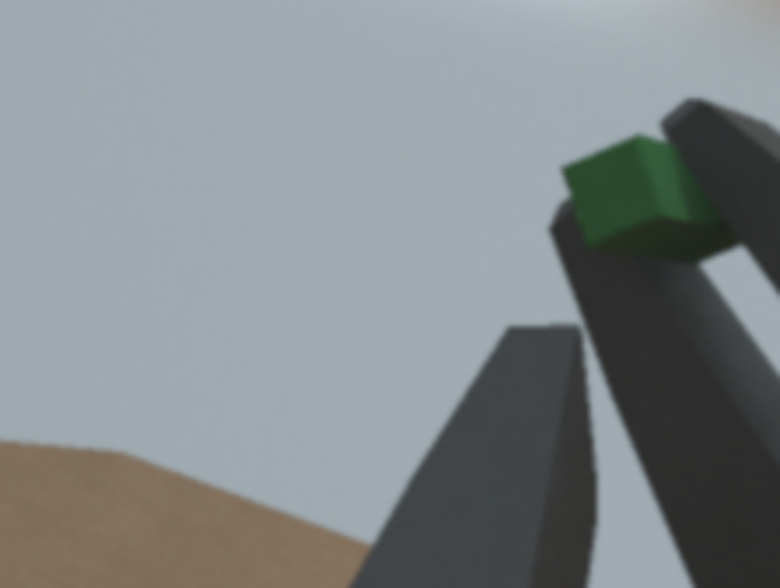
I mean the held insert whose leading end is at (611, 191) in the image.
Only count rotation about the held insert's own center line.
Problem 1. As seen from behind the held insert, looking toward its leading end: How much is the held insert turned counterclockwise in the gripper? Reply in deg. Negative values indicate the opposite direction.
17
